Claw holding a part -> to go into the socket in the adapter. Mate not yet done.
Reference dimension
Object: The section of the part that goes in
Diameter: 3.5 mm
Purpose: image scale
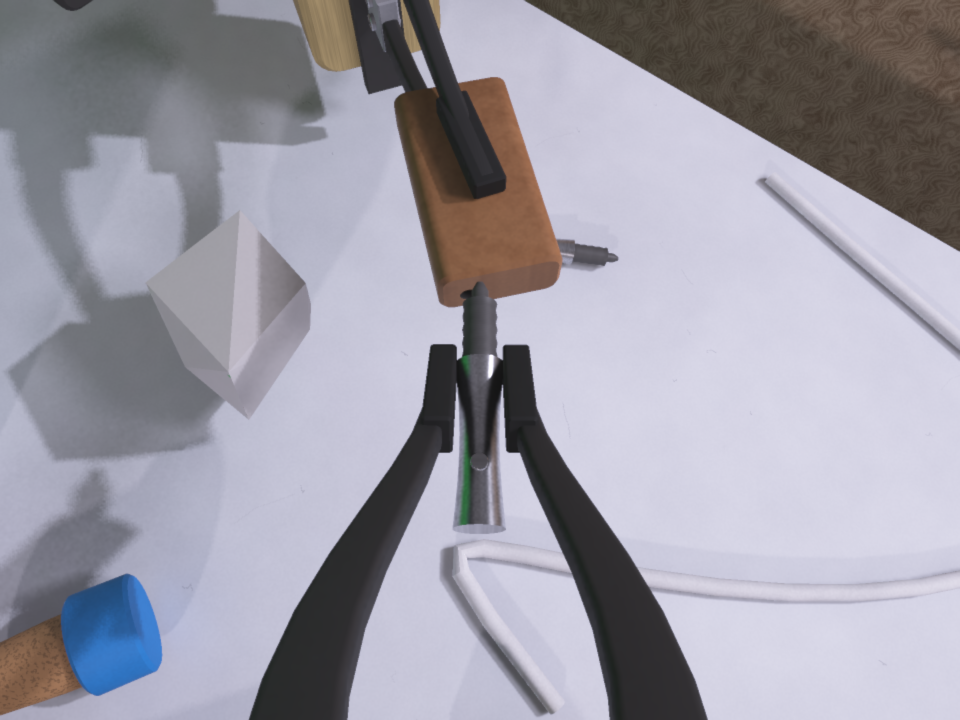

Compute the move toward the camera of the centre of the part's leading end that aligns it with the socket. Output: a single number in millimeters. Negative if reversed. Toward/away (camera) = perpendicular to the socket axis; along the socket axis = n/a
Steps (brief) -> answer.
Tip at (479, 283), socket at (468, 294)
Gap along the axis ≈ 2.9 mm
Pushed straight in, it lands at (476, 270)
Its miss has a component of 20.4 px toward the camera
Scale that way ≈ 2.33 px/mm
Offset = 20.4 / 2.33 = 8.8 mm
Final answer: -8.8

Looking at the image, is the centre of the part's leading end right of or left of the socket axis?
right

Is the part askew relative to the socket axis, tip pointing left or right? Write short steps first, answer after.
Tip at (479, 283)
30 mm back along its center line: (479, 423)
If it were straight, that would be at (516, 418)
The difference has a component of 36.7 px left
At about 5.34 px/mm, that's 36.7 / 5.34 = 6.9 mm
Its tail end leans asin(6.9 / 30) = 13° that way, so its tip points right
Final answer: right

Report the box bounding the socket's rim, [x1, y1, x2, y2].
[459, 289, 477, 298]

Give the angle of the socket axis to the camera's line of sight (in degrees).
61°

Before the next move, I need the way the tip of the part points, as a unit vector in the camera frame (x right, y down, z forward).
[0.00, -0.92, 0.40]
